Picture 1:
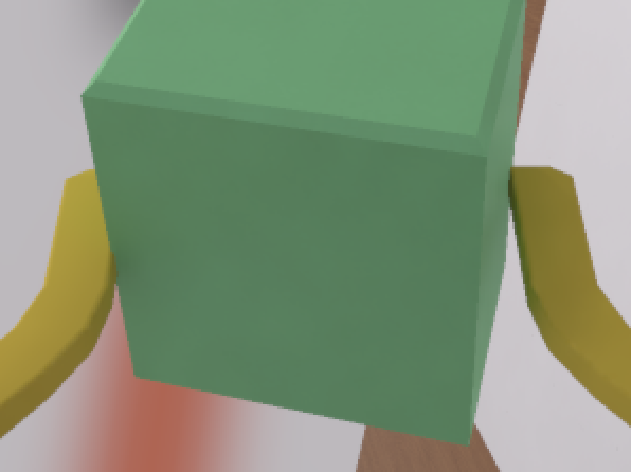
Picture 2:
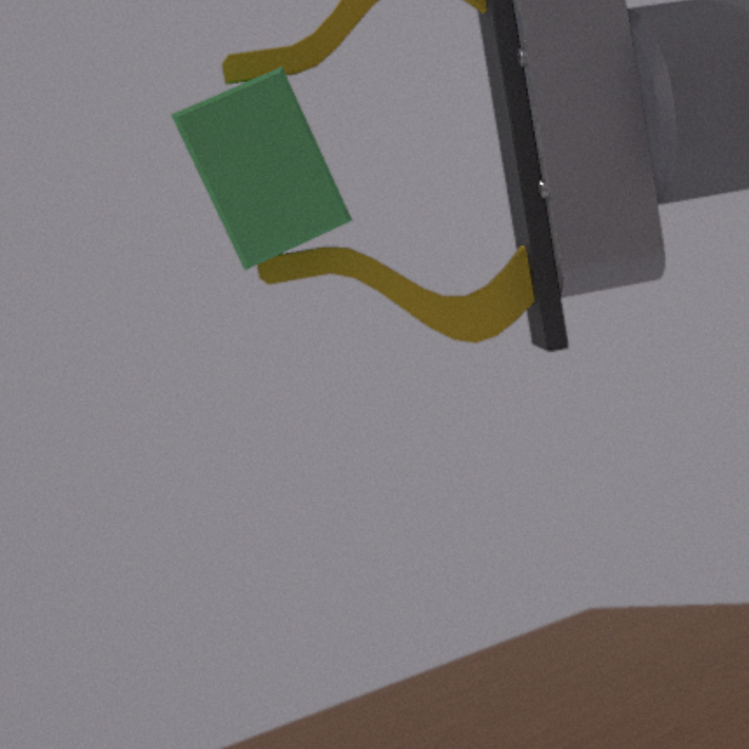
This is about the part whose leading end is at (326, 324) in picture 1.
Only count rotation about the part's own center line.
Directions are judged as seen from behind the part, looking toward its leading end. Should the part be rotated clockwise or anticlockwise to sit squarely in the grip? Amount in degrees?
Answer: Anticlockwise, 15°
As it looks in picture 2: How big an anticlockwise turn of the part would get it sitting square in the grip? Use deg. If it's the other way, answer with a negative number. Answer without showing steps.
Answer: -15
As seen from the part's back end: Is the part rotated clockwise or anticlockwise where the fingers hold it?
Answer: Clockwise
